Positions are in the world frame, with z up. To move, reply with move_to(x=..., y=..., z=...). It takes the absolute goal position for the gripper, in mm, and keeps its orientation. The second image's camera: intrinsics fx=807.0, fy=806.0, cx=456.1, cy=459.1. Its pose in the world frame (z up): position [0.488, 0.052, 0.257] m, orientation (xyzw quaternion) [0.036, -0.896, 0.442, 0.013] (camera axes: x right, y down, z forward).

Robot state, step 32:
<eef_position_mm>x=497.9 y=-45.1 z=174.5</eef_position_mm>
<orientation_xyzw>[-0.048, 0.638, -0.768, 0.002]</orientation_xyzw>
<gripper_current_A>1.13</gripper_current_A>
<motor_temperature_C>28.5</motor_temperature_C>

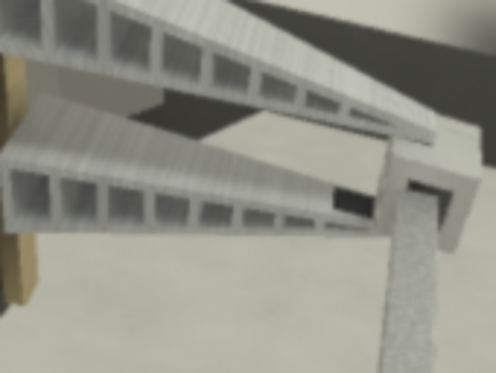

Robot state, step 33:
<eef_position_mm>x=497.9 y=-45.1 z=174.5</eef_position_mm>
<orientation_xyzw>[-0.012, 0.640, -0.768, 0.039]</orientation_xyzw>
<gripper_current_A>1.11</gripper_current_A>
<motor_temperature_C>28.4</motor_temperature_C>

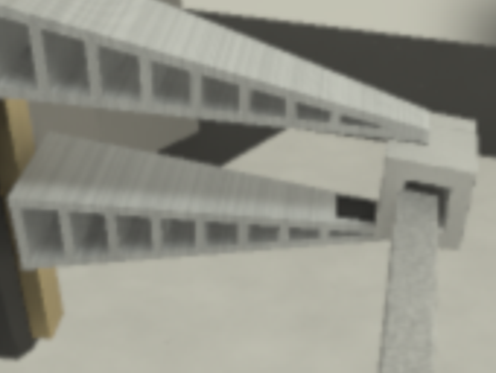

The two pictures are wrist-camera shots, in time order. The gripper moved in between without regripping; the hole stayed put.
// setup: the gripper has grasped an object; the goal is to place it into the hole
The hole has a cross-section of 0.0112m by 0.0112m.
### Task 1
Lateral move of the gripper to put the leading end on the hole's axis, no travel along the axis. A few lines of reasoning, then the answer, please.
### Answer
Now at x=497.9 y=-45.1 z=174.5
Move by x=-2.3 y=0.0 z=1.4
x: 497.9 - 2.3 = 495.6
y: -45.1 + 0.0 = -45.1
z: 174.5 + 1.4 = 175.9
Answer: move_to(x=495.6, y=-45.1, z=175.9)

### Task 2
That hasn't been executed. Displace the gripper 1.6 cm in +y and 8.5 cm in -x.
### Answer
move_to(x=412.9, y=-29.1, z=174.5)
